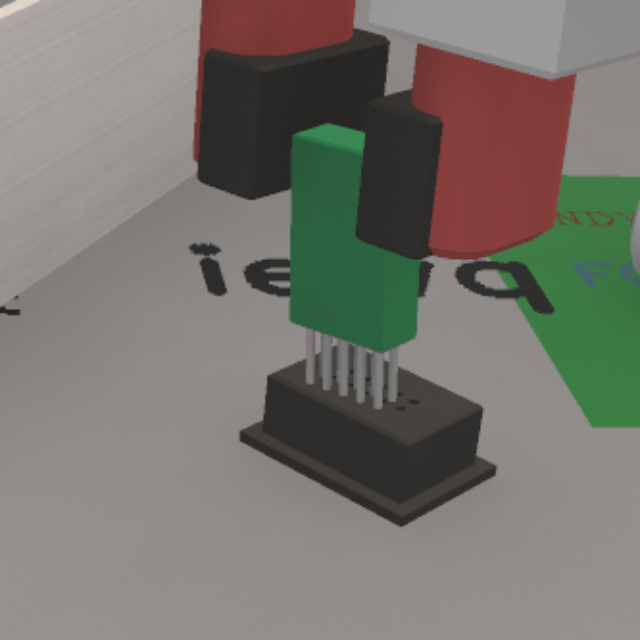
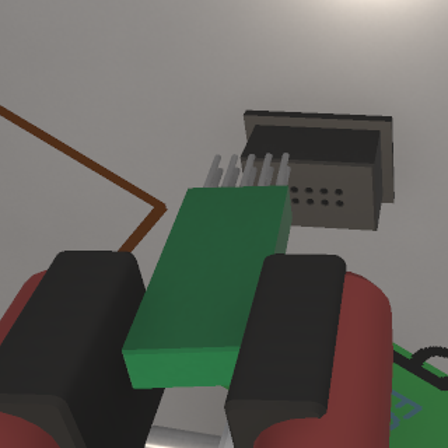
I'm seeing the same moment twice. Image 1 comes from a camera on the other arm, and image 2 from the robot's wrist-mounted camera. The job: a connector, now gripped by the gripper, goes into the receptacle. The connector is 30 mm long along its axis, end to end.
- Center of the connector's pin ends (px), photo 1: (350, 391)
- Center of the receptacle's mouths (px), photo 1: (375, 388)
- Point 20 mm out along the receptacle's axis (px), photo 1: (394, 240)
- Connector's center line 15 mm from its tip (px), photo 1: (353, 269)
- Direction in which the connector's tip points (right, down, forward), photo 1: [0.01, 0.91, 0.42]
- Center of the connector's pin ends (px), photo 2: (252, 162)
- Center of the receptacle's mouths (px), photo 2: (309, 196)
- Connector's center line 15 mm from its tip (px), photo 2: (227, 247)
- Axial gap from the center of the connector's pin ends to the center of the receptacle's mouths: 6.7 mm
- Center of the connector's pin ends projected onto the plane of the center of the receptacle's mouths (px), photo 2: (266, 132)
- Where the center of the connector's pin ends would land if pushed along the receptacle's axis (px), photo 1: (344, 441)

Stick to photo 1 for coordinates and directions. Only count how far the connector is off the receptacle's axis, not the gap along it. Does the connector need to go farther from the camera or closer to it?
Farther from the camera, by 14.2 mm.

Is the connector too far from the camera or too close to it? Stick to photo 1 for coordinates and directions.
Too close to the camera, by 14.2 mm.

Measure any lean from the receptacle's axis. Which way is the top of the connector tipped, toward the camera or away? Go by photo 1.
away

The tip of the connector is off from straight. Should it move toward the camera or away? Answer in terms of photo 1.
away

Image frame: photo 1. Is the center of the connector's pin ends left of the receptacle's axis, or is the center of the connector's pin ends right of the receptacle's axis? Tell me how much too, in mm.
2.9 mm left

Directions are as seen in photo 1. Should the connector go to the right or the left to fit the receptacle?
It should go to the right.

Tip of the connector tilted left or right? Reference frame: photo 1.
Right

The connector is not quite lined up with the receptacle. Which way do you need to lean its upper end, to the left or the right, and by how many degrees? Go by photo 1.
To the right, 5°

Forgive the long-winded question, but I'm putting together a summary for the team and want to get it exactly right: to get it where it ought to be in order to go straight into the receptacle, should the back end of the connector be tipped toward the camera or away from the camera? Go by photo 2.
Away

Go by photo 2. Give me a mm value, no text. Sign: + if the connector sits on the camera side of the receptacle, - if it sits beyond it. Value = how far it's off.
10.1

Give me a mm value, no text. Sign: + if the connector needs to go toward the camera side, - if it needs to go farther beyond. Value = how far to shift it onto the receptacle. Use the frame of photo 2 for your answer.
-10.1
